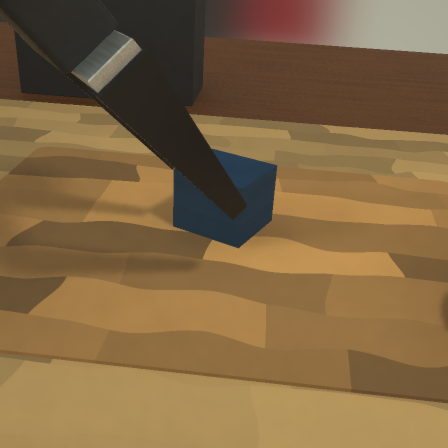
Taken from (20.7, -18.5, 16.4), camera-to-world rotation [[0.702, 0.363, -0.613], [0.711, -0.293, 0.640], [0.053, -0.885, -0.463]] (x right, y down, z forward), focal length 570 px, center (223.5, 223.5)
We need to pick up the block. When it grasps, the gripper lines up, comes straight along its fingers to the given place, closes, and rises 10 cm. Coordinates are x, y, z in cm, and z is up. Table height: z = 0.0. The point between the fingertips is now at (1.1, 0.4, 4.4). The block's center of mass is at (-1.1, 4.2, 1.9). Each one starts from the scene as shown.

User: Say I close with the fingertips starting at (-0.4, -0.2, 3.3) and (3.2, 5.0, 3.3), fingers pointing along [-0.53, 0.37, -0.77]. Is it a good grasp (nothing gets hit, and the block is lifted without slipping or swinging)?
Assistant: No

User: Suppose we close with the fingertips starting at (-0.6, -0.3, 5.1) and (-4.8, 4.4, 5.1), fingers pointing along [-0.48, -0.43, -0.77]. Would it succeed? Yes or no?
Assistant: No

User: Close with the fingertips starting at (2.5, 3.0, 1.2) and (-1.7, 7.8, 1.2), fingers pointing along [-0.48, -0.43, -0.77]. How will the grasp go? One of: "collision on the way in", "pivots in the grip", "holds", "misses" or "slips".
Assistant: slips

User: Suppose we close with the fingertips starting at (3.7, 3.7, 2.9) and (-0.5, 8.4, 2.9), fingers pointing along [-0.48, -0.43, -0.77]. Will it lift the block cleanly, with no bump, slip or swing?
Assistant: No.

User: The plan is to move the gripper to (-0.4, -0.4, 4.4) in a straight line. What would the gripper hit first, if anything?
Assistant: Nothing

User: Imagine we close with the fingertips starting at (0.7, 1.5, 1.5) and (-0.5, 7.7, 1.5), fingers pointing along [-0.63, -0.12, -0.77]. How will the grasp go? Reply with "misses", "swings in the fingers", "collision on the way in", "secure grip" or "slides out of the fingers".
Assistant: secure grip

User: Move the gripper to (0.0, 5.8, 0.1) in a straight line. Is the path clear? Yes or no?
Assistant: No

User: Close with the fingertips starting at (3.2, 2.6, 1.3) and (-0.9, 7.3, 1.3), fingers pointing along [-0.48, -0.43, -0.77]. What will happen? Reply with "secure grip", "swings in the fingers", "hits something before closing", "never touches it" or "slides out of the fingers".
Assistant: slides out of the fingers

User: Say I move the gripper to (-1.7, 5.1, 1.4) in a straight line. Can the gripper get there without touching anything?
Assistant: No

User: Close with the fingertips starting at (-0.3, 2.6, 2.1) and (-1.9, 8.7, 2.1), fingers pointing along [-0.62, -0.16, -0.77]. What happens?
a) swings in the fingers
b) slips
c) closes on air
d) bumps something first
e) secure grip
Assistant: d
